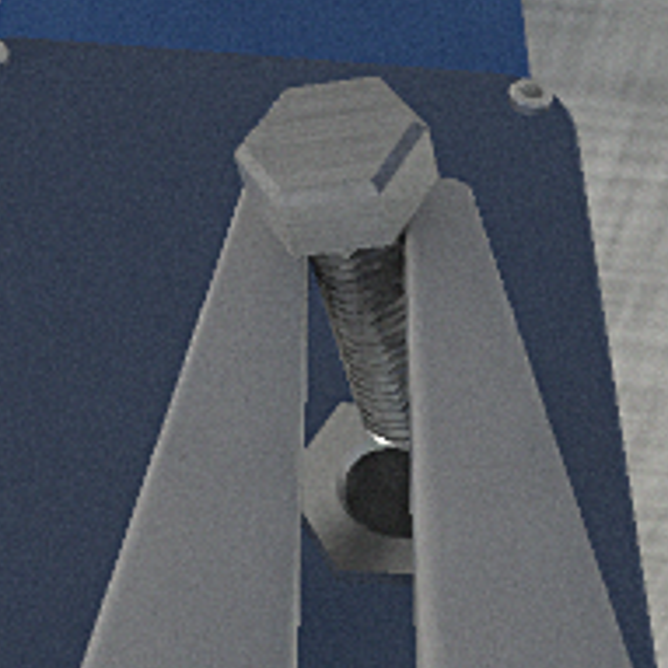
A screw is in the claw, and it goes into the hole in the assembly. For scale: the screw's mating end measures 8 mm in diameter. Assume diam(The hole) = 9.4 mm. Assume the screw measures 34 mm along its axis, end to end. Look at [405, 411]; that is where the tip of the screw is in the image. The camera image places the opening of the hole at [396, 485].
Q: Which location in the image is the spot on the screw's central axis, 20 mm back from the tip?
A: [363, 260]
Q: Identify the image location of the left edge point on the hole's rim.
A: [345, 474]
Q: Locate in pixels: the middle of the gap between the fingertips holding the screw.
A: [356, 203]
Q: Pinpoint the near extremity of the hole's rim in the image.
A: [387, 529]
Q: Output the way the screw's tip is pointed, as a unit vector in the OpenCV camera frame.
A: [0.19, 0.71, 0.68]
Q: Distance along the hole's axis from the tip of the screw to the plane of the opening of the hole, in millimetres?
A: 9.1 mm
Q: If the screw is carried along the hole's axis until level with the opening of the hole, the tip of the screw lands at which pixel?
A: [393, 471]
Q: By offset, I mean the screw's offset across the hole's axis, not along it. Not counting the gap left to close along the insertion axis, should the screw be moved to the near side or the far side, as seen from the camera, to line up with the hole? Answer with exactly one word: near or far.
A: near
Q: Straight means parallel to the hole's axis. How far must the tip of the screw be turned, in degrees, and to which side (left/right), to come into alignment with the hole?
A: 16.0 degrees, left
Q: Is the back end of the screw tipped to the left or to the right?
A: left
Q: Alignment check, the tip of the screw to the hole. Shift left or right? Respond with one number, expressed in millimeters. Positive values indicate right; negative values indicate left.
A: 0.5
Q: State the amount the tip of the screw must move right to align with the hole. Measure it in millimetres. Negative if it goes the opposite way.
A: 0.5
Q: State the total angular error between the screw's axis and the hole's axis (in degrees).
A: 16.3
